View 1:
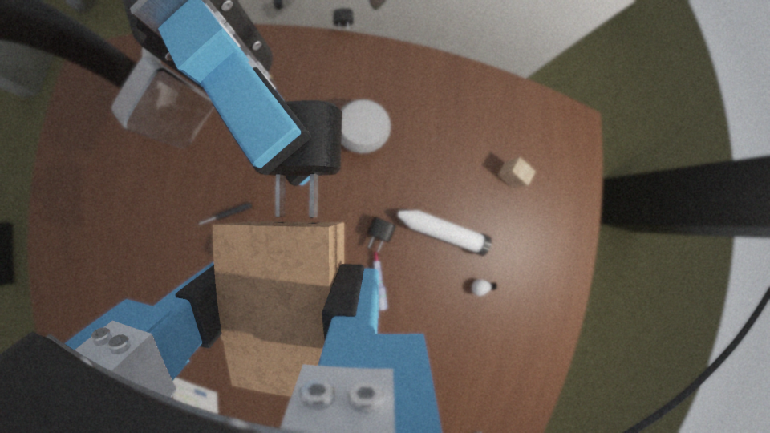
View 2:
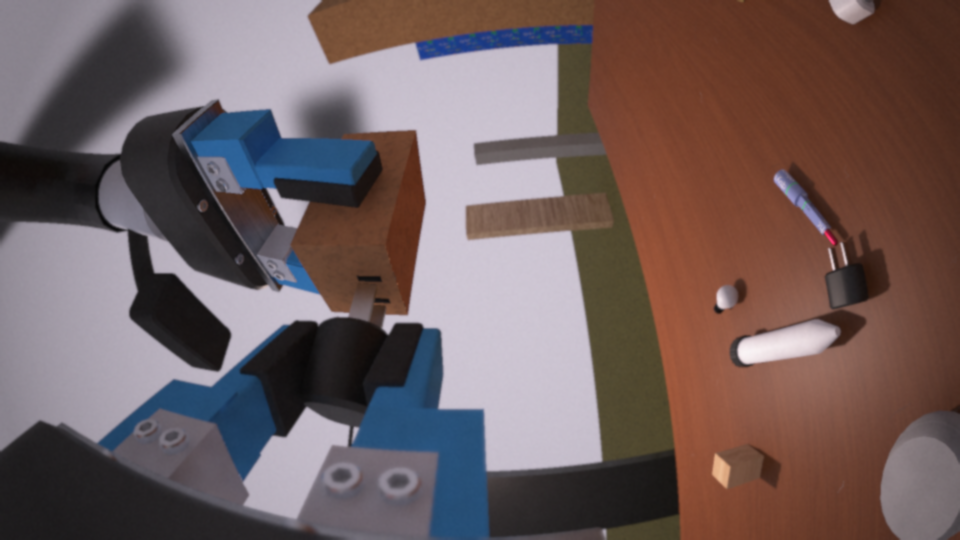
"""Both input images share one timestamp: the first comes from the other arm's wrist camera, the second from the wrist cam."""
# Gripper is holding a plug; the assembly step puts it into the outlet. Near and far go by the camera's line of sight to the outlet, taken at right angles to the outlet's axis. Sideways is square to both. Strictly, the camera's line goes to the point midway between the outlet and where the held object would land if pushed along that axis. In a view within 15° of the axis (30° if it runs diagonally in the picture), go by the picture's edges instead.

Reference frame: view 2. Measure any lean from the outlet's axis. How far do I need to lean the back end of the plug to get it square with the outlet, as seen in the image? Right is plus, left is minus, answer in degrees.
2°
